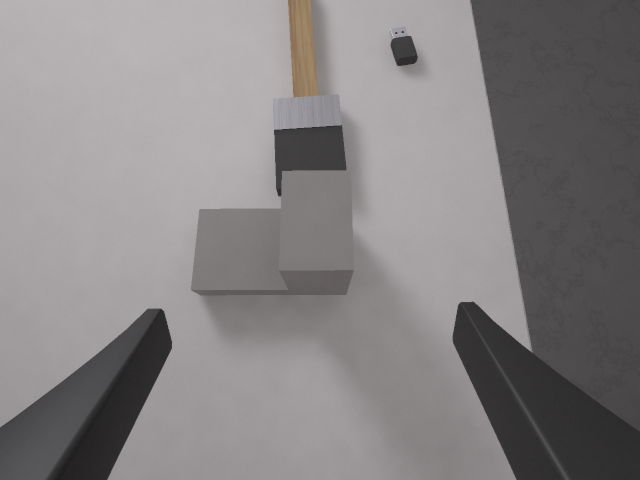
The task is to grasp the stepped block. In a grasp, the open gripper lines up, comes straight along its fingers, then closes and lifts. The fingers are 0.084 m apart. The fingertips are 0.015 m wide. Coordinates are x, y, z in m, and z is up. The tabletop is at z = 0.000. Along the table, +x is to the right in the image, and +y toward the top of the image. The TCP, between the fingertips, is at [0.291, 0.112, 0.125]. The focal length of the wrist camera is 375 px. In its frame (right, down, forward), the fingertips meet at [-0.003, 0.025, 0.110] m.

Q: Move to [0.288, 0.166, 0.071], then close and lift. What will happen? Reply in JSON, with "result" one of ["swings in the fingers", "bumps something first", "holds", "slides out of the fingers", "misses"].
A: {"result": "slides out of the fingers"}
